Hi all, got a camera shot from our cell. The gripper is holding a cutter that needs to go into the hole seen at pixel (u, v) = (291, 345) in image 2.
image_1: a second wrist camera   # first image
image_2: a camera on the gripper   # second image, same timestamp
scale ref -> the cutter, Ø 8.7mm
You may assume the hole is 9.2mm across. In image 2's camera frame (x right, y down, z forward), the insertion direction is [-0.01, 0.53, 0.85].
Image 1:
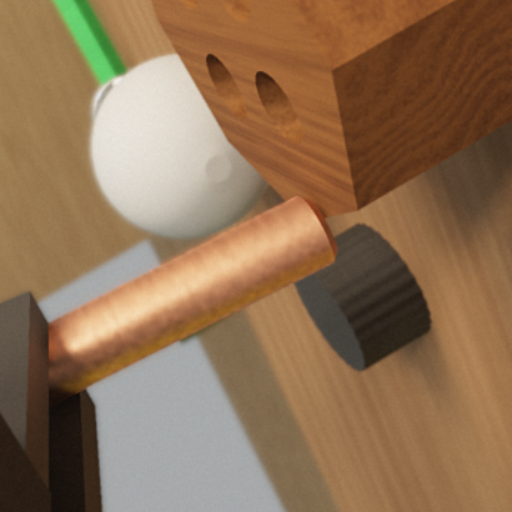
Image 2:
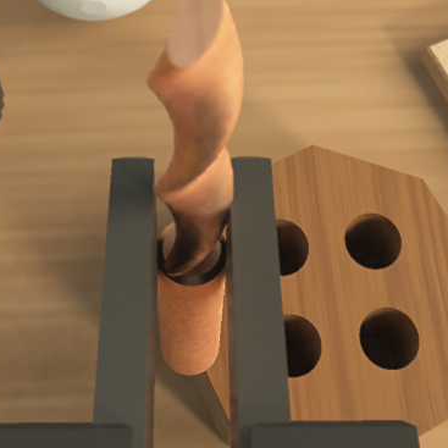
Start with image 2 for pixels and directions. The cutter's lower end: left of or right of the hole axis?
Left
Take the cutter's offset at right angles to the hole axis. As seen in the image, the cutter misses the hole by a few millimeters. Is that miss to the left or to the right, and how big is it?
To the left, 15 mm
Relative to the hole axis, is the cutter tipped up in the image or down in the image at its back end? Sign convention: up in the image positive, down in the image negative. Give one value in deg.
6
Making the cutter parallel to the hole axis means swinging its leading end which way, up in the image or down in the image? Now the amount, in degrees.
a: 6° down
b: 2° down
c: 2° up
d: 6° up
d
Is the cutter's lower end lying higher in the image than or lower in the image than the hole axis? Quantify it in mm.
0 mm
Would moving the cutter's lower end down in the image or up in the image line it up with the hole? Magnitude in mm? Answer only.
0 mm
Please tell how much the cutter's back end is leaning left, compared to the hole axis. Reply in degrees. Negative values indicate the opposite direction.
0
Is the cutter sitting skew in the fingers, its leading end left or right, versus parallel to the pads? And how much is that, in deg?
0°
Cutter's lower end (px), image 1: (321, 225)
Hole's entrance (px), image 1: (278, 108)
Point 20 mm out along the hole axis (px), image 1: (120, 199)
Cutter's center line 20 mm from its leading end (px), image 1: (166, 304)
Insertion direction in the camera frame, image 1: [0.86, -0.50, 0.08]
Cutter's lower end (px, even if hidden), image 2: (189, 346)
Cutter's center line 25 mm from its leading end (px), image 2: (191, 287)
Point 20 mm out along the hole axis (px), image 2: (304, 314)
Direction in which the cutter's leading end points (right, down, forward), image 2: [-0.02, 0.61, 0.79]
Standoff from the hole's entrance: 1 mm
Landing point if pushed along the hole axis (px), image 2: (189, 347)
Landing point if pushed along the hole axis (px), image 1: (325, 223)
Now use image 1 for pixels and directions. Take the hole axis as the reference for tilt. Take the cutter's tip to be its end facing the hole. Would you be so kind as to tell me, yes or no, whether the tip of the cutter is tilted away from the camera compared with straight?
No
